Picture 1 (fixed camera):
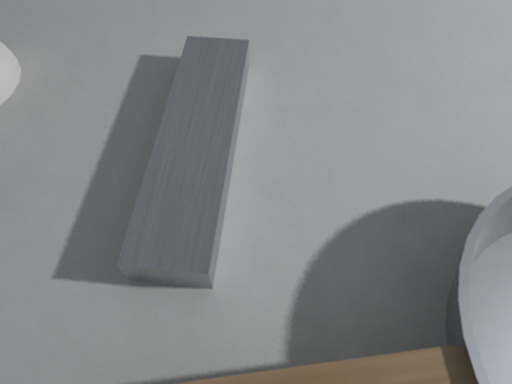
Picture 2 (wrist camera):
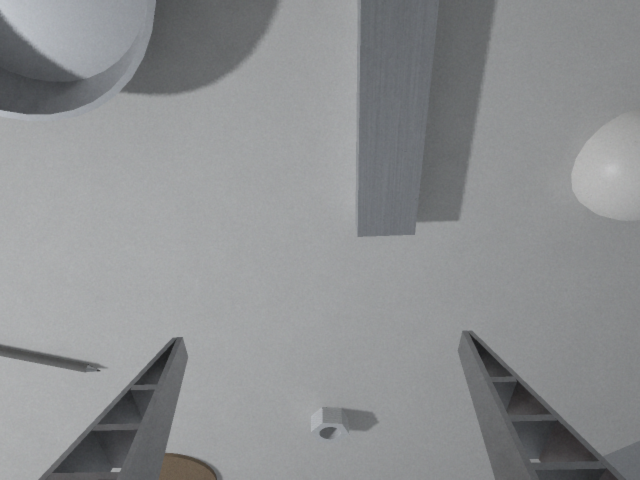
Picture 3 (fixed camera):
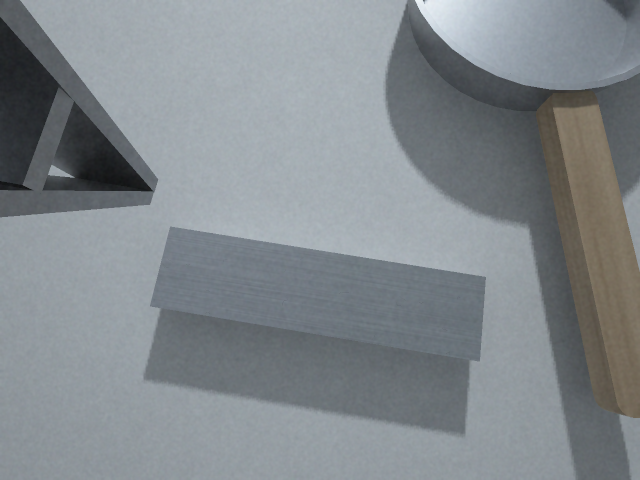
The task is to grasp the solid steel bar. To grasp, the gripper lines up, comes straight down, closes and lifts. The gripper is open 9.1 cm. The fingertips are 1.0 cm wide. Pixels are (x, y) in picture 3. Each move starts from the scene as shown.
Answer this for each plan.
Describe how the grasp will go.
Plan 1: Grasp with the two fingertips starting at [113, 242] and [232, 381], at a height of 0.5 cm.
It slips out as the fingers close.
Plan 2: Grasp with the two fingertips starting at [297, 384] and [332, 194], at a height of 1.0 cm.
It's held firmly, and lifts cleanly.
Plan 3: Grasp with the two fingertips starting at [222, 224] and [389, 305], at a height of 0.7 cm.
A finger hits the solid steel bar on the way in.
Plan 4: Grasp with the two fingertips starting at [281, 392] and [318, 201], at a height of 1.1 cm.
It's held firmly, and lifts cleanly.
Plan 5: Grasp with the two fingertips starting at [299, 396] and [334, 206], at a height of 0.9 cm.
It's held firmly, and lifts cleanly.
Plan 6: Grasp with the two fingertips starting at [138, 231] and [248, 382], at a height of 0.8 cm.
It slips out as the fingers close.
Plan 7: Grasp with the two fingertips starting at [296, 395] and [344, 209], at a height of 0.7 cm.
It's held firmly, and lifts cleanly.
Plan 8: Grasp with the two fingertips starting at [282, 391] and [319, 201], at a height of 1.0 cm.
It's held firmly, and lifts cleanly.
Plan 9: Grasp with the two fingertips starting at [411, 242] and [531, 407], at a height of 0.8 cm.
It slips out as the fingers close.
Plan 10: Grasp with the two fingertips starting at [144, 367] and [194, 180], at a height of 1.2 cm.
It swings in the fingers, since they grip too far from its center of mass.
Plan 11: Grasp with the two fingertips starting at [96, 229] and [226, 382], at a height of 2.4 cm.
The fingers miss it, and close on air.
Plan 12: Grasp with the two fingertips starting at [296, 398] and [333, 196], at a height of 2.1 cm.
The fingers miss it, and close on air.
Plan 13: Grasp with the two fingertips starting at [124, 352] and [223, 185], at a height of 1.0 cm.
It swings in the fingers, since they grip too far from its center of mass.
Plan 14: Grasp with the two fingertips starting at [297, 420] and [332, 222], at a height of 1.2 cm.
It's held firmly, and lifts cleanly.
